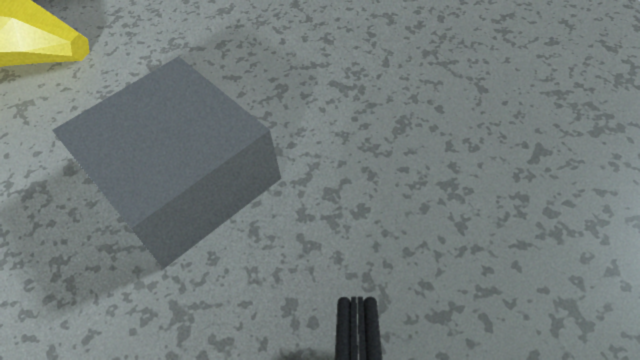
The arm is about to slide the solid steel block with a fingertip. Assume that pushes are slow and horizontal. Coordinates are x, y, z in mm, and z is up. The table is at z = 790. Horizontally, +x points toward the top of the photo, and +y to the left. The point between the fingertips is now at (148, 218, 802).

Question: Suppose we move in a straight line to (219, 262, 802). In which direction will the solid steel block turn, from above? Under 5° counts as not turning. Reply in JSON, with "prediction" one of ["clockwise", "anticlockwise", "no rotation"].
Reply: {"prediction": "anticlockwise"}

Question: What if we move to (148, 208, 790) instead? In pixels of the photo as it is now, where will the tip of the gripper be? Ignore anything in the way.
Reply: (390, 326)

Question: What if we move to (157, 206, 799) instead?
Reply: (397, 284)
